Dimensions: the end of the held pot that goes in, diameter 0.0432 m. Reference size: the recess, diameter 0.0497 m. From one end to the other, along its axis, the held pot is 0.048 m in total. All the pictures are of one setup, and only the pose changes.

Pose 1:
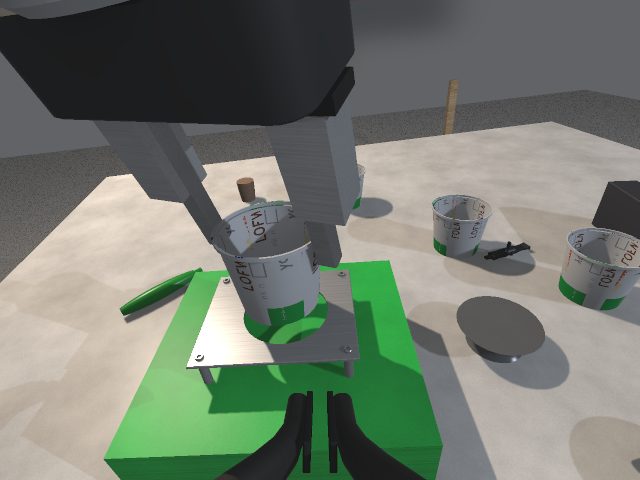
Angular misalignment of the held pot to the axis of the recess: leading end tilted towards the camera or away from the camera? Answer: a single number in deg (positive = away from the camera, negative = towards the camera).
0

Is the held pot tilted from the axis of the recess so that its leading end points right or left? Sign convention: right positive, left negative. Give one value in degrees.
0

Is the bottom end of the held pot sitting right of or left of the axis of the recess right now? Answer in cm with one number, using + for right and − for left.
-0.11

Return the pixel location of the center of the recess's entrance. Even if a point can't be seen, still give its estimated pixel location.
[285, 310]

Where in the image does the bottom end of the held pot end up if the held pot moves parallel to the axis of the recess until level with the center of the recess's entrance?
[283, 309]

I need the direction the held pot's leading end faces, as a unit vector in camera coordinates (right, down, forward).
[0.08, 0.84, 0.54]

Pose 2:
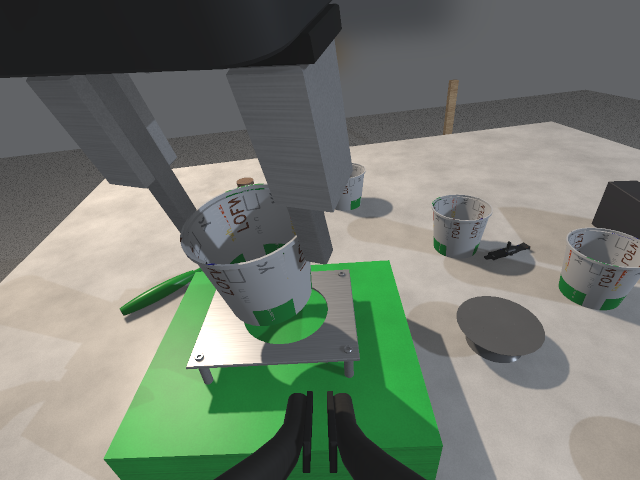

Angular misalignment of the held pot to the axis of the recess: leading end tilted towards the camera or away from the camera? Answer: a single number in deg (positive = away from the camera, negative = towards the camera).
7

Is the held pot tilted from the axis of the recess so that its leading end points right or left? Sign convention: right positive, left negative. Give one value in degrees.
5

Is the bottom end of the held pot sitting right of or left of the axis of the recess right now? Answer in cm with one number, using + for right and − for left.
-0.60

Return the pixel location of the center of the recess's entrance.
[285, 310]

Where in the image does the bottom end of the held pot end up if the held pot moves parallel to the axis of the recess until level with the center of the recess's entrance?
[277, 324]

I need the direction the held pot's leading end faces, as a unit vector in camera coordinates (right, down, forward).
[0.14, 0.75, 0.65]

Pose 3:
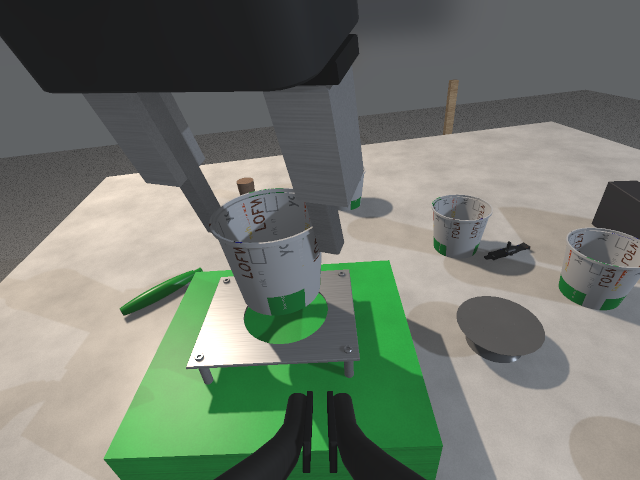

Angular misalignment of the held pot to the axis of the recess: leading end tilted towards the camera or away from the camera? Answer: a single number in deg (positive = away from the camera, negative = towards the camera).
0

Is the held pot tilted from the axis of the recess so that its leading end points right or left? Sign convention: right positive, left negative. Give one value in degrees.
0

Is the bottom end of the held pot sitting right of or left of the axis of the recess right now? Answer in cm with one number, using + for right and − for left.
0.00

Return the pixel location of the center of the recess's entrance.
[285, 310]

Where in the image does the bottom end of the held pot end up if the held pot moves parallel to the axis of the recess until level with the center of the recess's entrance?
[285, 310]

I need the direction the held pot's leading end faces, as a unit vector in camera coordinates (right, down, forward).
[0.08, 0.84, 0.54]
